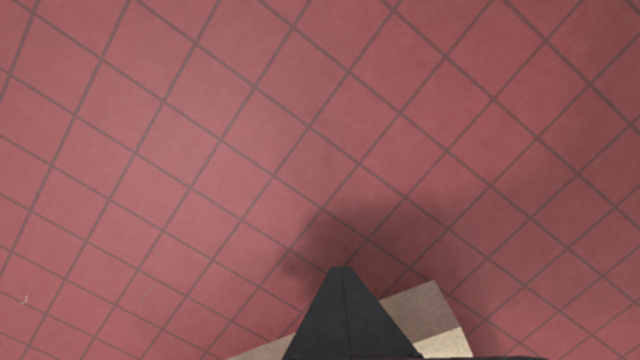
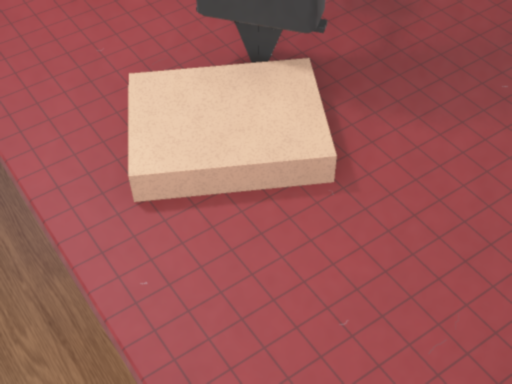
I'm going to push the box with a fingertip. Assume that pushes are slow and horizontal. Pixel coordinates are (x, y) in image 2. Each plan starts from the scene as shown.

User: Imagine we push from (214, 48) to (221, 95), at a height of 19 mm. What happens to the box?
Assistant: It slides along with almost no turn.

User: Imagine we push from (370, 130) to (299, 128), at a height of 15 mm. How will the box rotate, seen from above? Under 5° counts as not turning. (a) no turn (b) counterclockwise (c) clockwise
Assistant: a

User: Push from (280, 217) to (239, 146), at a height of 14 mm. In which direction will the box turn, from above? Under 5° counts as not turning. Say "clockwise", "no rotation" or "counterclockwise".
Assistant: no rotation
